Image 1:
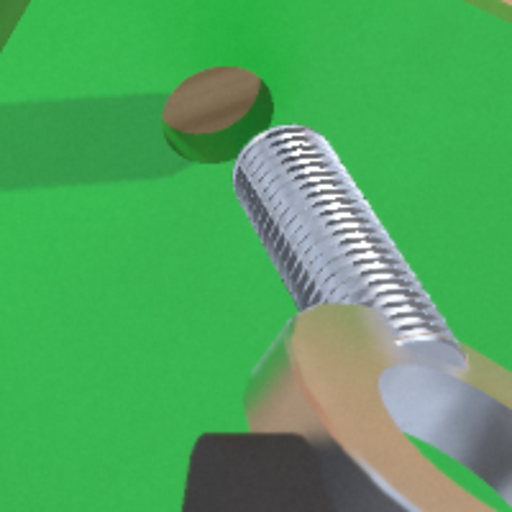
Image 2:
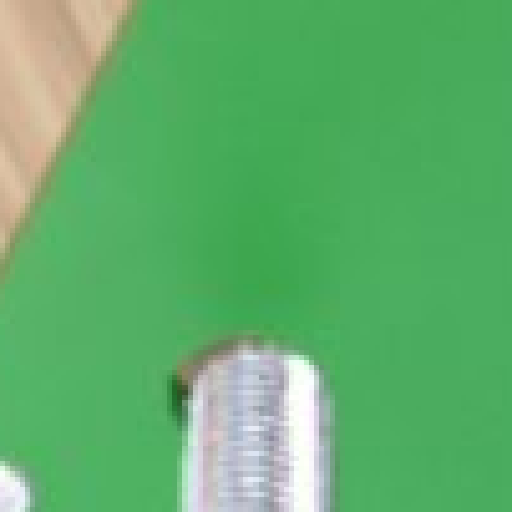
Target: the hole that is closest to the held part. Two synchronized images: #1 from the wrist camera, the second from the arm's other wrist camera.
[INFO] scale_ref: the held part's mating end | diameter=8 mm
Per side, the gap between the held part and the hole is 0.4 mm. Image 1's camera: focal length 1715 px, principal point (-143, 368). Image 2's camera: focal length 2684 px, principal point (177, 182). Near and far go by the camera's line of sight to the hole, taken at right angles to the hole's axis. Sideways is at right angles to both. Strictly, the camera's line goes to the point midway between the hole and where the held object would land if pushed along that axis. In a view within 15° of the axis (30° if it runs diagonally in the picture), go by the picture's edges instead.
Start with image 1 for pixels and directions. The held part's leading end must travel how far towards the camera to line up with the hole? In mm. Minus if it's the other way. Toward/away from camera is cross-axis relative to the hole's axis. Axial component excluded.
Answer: 3

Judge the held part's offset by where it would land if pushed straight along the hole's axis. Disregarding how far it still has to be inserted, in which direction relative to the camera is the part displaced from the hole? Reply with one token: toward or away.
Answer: away

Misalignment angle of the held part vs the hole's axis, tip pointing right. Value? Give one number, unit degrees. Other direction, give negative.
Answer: -4

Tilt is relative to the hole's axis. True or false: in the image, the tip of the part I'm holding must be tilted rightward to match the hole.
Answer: True

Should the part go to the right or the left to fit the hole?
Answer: It should go to the left.
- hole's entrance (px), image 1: (217, 116)
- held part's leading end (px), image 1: (280, 166)
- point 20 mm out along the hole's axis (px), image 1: (274, 259)
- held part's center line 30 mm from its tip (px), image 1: (422, 406)
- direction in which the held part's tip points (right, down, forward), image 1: [-0.10, -0.59, 0.80]
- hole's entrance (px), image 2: (241, 394)
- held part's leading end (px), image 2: (259, 400)
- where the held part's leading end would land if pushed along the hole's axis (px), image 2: (258, 342)
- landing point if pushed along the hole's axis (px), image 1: (263, 126)

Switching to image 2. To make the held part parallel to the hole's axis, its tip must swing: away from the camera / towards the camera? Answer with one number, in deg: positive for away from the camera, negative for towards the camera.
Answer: -4

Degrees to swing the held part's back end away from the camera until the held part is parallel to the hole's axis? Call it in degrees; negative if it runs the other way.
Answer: 4
